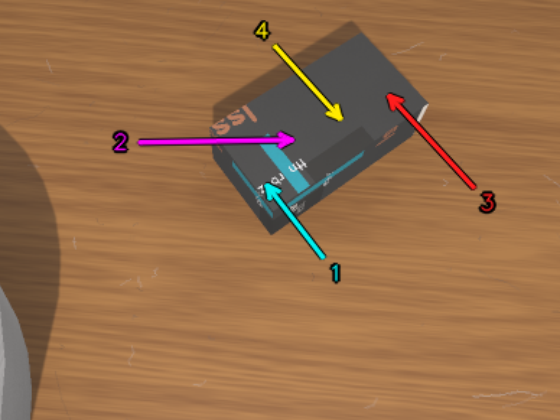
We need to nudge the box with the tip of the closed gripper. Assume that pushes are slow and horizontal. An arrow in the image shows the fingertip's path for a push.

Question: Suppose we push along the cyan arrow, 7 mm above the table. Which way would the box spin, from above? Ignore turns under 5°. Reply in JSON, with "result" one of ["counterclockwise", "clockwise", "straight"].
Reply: {"result": "clockwise"}
